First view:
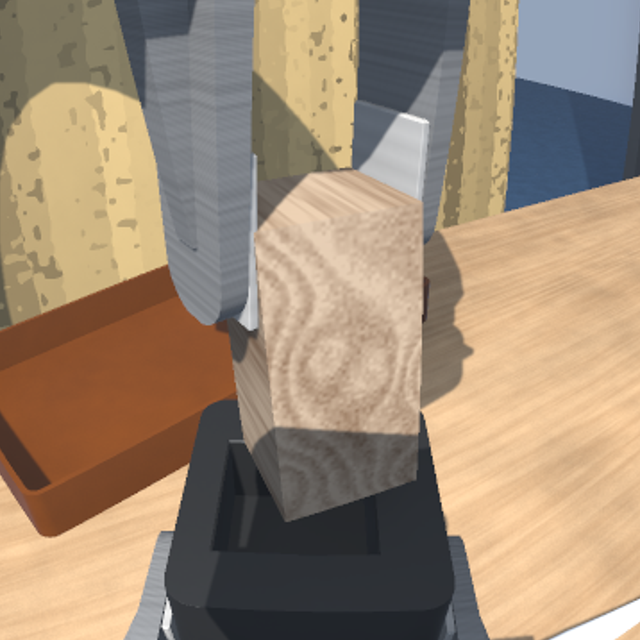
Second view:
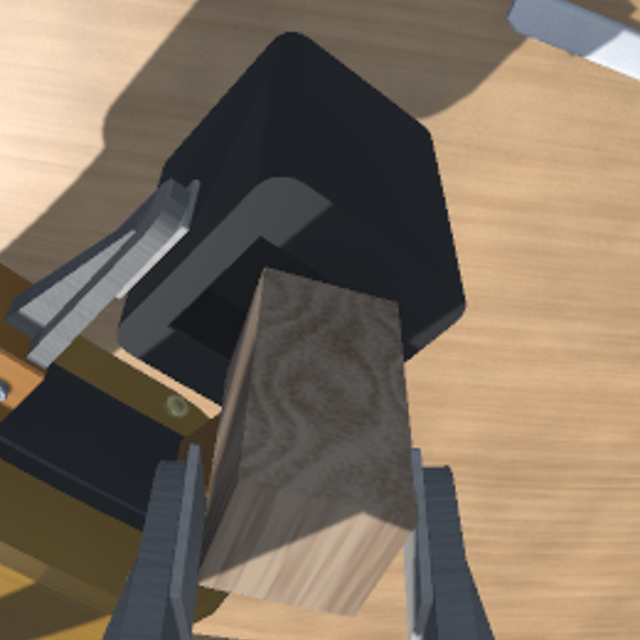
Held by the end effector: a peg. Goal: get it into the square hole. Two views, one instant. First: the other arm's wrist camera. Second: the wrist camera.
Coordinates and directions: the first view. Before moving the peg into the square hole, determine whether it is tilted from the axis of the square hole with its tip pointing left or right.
Right

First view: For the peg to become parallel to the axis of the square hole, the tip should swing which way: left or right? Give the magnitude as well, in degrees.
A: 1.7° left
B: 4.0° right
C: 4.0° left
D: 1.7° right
C

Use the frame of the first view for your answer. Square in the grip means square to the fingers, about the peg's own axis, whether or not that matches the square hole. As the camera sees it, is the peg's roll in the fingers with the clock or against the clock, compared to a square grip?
with the clock

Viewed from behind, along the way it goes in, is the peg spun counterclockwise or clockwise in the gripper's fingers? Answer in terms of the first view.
clockwise

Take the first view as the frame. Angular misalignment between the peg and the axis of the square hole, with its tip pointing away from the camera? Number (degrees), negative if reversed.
-4.1

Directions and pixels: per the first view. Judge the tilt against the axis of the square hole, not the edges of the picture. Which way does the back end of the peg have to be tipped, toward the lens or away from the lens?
Toward the lens

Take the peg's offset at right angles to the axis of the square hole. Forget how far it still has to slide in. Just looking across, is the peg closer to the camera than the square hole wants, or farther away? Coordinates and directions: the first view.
farther away

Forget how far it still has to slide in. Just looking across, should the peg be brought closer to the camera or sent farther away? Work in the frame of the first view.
closer

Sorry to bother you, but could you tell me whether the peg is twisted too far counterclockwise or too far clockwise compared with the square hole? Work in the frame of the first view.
Counterclockwise
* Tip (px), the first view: [326, 460]
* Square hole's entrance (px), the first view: [297, 493]
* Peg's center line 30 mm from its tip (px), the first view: [311, 228]
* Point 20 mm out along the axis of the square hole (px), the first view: [296, 361]
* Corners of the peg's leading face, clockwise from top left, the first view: [243, 440], [358, 409], [416, 479], [285, 522]
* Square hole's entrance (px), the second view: [273, 321]
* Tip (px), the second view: [310, 337]
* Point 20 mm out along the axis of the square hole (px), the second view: [264, 445]
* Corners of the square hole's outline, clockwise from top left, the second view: [169, 325], [260, 237], [380, 315], [284, 393]
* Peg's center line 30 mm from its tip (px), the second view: [302, 527]
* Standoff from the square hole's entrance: 3 mm
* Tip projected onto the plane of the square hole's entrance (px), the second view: [310, 321]
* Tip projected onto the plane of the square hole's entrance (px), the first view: [325, 476]
